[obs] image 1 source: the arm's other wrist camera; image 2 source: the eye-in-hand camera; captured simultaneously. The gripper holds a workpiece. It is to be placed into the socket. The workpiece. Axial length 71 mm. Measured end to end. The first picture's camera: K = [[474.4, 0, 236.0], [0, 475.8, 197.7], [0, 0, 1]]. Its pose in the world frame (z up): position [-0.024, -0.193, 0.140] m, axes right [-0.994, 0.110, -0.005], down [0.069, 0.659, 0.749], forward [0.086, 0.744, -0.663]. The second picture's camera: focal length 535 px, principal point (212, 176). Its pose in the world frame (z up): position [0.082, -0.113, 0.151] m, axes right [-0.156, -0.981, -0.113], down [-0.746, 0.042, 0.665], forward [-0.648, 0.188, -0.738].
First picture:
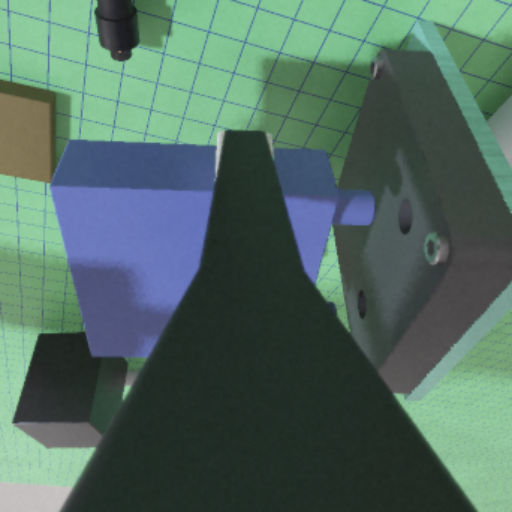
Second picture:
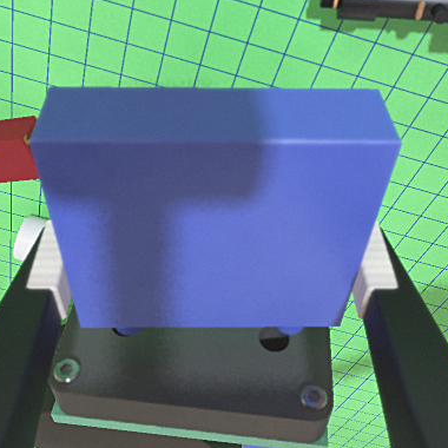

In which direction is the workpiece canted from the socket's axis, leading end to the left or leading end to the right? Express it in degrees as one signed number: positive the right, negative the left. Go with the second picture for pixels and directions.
-1

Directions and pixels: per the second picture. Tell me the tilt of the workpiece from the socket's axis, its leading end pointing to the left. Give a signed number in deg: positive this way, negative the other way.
1

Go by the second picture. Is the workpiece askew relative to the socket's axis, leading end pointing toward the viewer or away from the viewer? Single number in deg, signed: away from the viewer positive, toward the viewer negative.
1

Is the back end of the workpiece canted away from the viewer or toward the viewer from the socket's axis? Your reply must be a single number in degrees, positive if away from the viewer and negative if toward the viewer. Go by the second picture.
-1

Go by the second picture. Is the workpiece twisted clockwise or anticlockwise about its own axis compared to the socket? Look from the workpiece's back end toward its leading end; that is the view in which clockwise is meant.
Anticlockwise

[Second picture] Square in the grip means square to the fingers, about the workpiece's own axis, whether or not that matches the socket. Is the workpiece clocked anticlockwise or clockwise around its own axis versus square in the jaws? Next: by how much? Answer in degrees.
1 deg anticlockwise

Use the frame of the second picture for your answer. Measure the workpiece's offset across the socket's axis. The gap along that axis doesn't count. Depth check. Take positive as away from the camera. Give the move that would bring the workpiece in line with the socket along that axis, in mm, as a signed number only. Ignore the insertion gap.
+4

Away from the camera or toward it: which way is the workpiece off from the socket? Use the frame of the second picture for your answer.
toward
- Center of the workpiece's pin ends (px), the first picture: (350, 267)
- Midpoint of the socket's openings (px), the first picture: (380, 265)
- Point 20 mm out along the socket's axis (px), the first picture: (309, 263)
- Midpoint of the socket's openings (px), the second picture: (199, 330)
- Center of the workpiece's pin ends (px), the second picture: (209, 322)
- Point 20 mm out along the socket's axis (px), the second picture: (198, 288)
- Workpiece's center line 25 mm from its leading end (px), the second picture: (211, 266)
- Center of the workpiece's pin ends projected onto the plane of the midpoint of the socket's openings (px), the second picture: (210, 341)
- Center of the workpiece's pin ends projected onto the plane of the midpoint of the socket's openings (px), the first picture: (386, 269)
